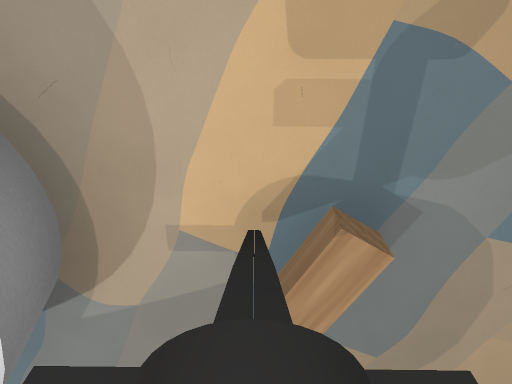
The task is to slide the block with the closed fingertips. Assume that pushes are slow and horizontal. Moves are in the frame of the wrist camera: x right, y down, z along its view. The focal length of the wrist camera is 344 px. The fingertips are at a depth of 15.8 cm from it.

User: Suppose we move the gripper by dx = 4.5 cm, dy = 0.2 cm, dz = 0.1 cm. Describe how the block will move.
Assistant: It slides, and turns clockwise by about 30° (seen from above).

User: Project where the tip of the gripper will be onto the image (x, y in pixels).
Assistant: (351, 237)

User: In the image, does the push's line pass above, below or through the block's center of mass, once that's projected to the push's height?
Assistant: Above it

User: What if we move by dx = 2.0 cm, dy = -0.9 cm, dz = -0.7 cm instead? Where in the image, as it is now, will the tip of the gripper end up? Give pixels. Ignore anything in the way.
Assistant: (301, 214)
